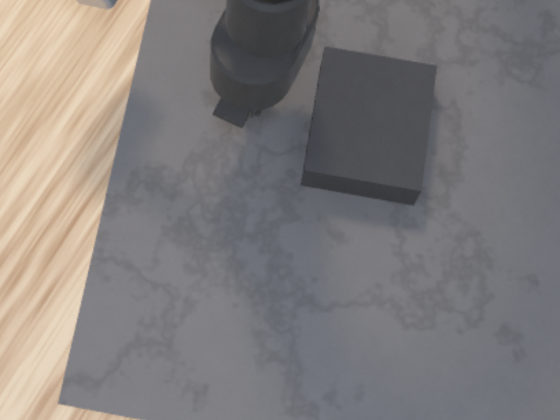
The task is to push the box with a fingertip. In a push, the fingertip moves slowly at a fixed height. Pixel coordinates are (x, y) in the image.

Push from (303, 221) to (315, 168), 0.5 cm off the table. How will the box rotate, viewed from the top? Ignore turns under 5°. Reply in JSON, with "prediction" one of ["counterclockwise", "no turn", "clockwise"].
{"prediction": "clockwise"}
